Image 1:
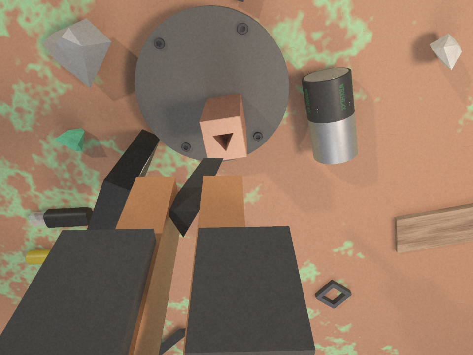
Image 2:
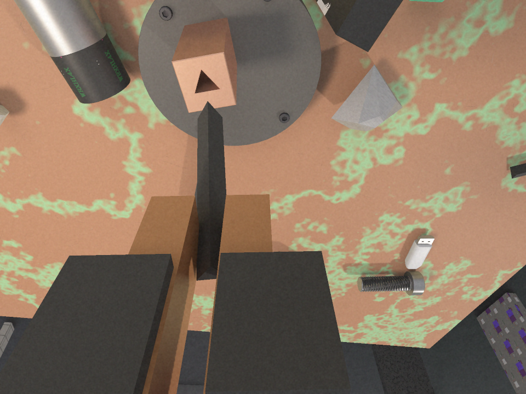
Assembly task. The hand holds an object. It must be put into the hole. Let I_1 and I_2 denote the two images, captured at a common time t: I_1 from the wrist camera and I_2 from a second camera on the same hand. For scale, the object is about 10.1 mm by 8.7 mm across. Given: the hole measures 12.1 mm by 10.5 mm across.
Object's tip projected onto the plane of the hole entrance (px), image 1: [217, 141]
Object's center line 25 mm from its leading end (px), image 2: [210, 158]
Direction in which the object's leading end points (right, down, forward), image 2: [-0.10, -0.81, 0.58]

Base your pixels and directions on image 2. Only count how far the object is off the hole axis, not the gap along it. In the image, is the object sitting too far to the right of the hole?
Yes

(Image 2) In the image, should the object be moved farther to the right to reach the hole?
No
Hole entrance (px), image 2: [205, 84]
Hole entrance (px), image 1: [223, 140]
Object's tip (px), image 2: [209, 112]

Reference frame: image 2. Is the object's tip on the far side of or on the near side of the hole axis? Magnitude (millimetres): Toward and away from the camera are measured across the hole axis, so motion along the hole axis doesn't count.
1.9 mm to the near side

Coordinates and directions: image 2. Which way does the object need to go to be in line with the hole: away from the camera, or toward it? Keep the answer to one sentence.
It needs to go away from the camera.
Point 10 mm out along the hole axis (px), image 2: [203, 94]
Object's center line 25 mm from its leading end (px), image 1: [205, 177]

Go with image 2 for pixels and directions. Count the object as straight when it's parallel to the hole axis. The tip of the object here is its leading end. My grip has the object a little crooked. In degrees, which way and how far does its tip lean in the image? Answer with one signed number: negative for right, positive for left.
6°

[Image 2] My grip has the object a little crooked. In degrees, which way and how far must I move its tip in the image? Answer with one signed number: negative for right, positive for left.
-6°

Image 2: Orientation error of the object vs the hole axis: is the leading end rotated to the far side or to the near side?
Near side
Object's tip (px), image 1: [213, 163]
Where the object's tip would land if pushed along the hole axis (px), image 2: [213, 82]
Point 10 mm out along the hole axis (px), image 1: [222, 147]

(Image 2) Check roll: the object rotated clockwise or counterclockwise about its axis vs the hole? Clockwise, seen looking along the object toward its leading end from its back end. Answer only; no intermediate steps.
Clockwise

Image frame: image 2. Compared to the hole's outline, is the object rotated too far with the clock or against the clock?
with
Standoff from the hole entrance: 28.2 mm

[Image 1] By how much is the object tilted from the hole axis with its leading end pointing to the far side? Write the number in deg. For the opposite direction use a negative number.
12

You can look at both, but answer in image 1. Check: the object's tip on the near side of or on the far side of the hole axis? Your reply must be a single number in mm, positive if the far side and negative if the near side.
1.6

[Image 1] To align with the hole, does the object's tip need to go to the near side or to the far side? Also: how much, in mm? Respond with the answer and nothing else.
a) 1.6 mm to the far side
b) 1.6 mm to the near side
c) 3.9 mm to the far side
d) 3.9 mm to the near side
b
